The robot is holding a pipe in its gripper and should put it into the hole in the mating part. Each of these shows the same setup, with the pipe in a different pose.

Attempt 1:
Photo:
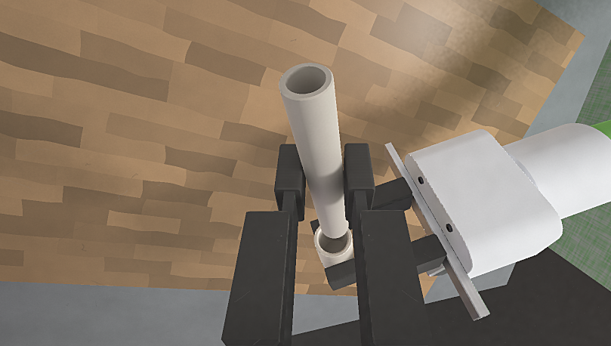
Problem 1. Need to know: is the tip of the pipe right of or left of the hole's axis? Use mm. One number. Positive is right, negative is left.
2.5
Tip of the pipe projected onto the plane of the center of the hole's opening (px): (336, 235)
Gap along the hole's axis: 16.5 mm

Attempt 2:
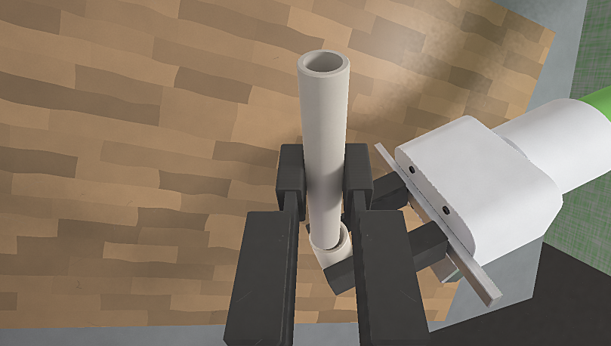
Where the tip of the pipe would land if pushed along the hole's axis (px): (328, 245)
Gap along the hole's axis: 10.5 mm

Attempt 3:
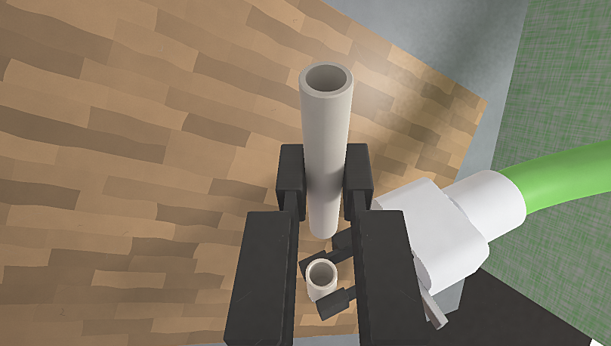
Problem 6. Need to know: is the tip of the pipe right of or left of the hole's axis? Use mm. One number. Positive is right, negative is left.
2.1
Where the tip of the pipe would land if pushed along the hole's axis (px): (324, 273)
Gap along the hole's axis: 66.1 mm

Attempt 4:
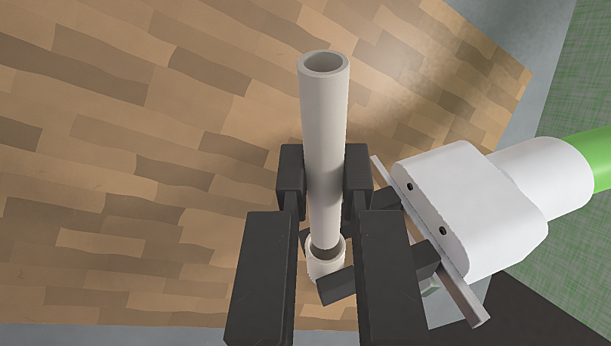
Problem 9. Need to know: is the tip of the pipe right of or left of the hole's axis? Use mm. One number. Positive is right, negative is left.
0.0
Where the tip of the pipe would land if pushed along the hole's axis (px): (325, 244)
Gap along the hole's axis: 9.6 mm

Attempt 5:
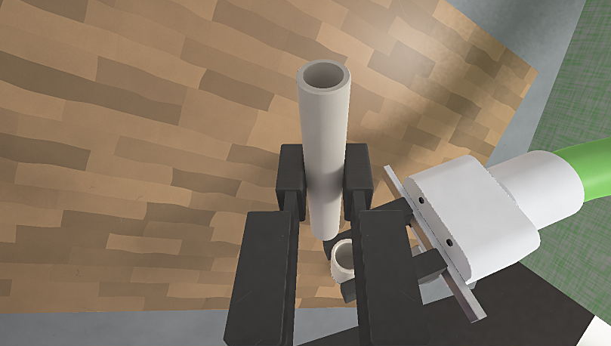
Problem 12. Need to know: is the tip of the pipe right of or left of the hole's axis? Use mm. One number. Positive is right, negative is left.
-15.4
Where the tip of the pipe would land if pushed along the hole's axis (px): (325, 252)
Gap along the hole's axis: 40.1 mm

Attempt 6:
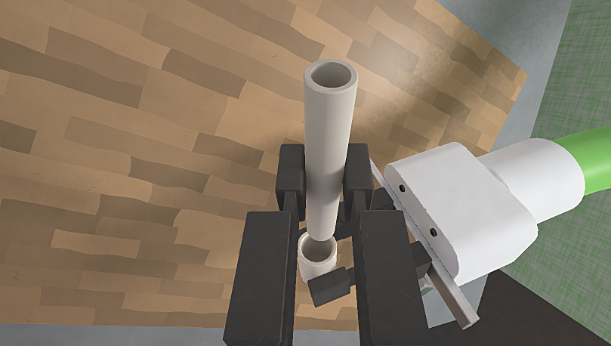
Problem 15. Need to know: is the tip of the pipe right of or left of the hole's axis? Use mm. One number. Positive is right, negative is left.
2.7
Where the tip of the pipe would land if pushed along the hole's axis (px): (321, 237)
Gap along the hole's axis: 11.0 mm
